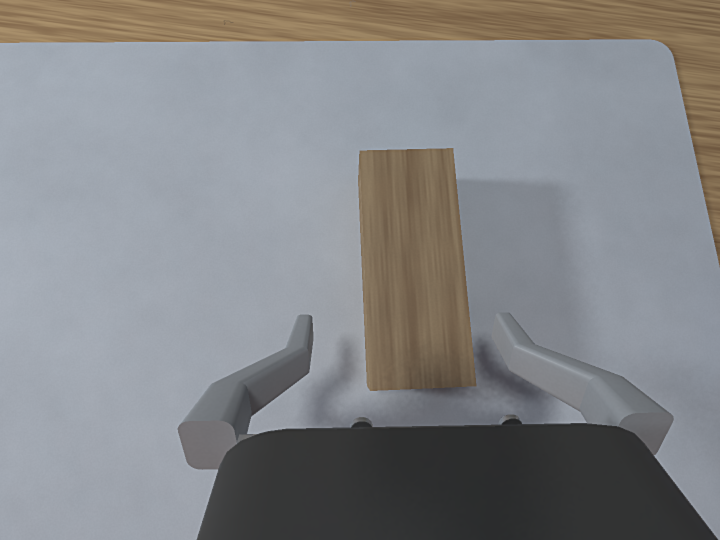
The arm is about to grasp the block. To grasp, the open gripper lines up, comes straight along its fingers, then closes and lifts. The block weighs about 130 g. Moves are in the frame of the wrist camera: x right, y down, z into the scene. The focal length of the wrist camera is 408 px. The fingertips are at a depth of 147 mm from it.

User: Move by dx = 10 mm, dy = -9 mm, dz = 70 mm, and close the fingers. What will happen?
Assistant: It's held firmly, and lifts cleanly.
